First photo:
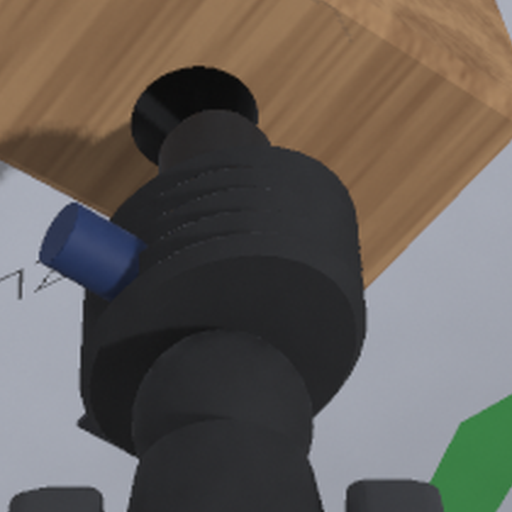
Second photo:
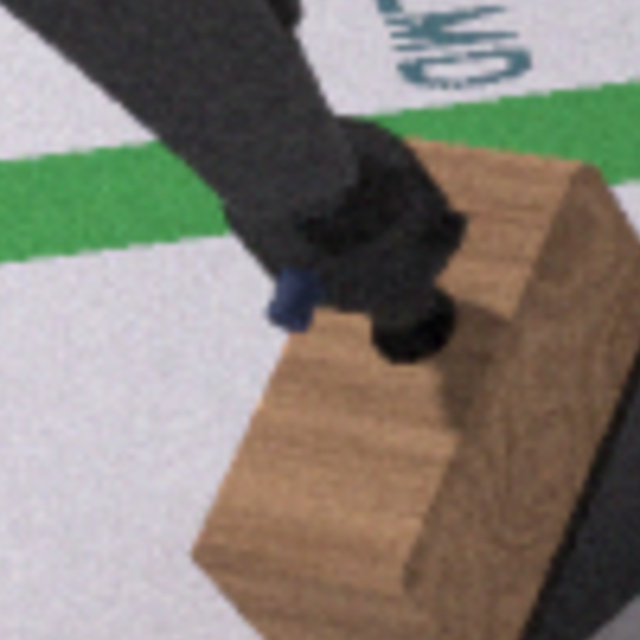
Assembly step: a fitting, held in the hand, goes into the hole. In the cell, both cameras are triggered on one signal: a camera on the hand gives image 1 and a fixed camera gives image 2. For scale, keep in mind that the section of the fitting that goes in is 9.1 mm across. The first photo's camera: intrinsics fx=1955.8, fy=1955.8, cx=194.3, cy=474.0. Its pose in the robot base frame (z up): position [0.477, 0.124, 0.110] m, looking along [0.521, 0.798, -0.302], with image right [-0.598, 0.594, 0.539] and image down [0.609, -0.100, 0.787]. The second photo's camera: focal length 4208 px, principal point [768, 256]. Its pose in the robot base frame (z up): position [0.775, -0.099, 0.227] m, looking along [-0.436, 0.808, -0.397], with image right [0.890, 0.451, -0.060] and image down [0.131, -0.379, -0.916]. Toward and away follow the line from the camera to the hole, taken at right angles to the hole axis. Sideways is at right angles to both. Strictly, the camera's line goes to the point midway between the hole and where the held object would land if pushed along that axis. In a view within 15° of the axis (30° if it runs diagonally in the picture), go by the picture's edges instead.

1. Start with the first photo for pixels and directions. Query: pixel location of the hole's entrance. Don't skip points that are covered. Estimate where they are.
[194, 121]
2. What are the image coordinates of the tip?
[216, 148]
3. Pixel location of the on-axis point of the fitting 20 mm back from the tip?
[220, 313]
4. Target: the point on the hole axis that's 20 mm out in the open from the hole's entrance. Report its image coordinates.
[222, 279]
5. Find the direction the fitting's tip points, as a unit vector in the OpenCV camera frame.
[-0.01, -0.71, 0.70]
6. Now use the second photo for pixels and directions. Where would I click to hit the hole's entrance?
[414, 325]
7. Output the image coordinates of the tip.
[404, 298]
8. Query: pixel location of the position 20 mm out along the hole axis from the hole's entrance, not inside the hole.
[343, 226]
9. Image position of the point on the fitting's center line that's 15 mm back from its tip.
[355, 234]
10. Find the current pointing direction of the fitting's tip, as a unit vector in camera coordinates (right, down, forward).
[0.28, 0.46, 0.84]
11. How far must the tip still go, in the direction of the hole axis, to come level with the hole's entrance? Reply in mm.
3.2 mm
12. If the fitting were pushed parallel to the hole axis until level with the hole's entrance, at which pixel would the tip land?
[415, 313]
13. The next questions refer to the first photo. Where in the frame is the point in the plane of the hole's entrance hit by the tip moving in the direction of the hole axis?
[211, 125]
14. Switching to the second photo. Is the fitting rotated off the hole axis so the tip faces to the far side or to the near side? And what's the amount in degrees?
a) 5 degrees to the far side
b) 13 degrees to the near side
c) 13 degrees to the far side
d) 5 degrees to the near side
a
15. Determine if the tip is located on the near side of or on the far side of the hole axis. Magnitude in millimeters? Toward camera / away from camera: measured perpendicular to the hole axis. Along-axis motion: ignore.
1.2 mm to the far side
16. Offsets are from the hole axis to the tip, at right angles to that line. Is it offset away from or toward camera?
Away
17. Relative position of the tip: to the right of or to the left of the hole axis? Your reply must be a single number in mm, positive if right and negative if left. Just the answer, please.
0.8
